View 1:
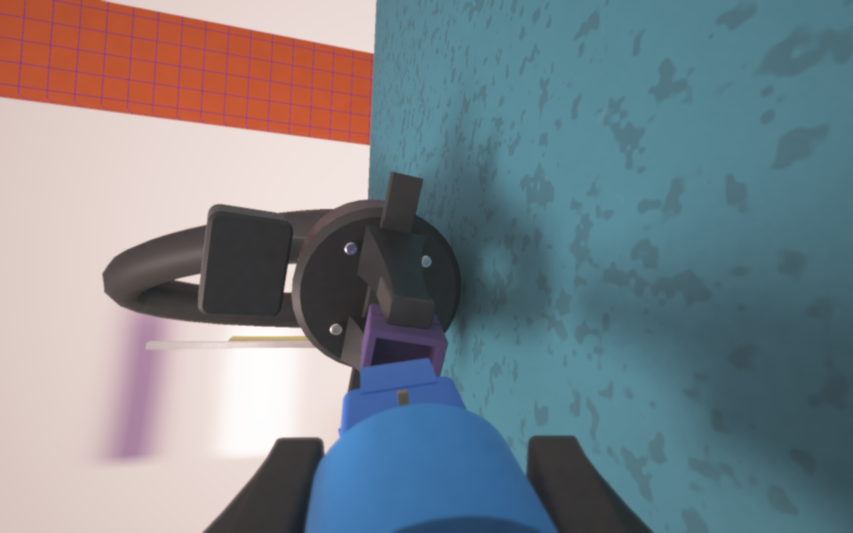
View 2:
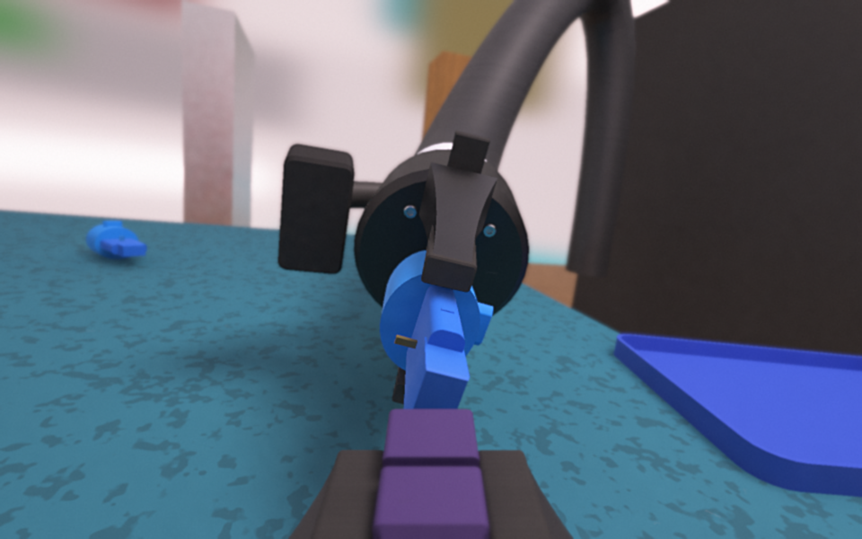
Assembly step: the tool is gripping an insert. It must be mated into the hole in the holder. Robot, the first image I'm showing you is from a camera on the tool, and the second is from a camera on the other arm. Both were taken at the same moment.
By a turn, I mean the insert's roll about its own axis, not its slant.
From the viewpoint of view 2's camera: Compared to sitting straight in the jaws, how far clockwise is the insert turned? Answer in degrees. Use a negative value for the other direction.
5

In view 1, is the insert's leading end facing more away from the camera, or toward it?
away

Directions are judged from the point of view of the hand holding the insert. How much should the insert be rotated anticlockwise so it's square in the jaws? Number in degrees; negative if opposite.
-5
